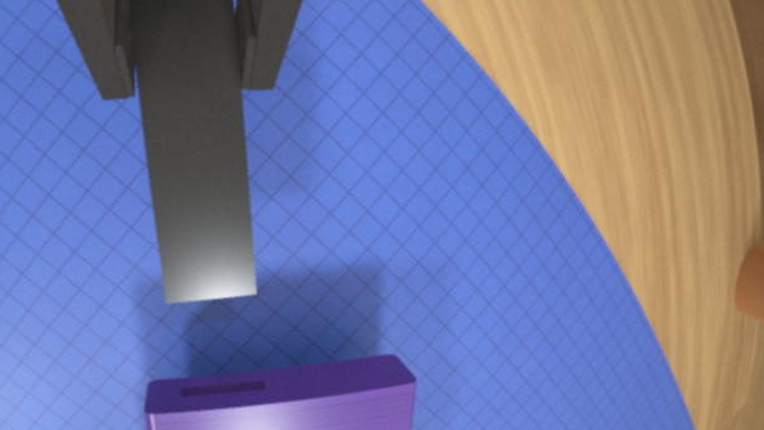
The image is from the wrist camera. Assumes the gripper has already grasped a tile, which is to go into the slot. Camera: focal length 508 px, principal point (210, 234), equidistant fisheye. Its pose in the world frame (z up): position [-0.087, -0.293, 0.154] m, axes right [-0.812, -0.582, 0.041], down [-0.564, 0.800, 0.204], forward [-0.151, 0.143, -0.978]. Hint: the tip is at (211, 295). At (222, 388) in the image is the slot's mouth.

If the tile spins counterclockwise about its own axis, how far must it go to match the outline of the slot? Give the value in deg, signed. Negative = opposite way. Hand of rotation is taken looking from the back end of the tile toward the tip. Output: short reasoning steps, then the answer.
Across its tip, its midline runs from (166, 300) to (255, 291)
Matched to the slot, that would run from (166, 300) to (255, 291)
So it's rolled about 0°
So: 0
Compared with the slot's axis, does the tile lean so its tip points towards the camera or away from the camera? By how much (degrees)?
Away, 8°
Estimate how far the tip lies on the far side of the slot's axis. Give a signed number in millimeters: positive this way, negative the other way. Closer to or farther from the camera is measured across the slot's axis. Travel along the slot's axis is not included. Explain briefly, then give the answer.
Tip at (211, 295), slot at (222, 388)
Gap along the axis ≈ 30.5 mm
Pushed straight in, it lands at (219, 397)
Its miss has a component of 8.0 px towards the camera
Scale that way ≈ 1.71 px/mm
Offset = 8.0 / 1.71 = 4.7 mm
So: -4.7
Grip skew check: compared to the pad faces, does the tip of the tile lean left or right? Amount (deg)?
Right, 2°
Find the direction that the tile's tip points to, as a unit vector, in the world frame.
[-0.65, 0.74, -0.14]
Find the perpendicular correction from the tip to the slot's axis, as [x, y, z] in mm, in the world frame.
[-0.9, -0.8, -4.7]
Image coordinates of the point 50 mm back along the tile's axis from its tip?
(191, 101)
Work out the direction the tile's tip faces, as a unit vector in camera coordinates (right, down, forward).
[0.09, 0.93, 0.35]
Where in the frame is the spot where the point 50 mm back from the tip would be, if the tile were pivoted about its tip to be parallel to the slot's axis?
(195, 100)
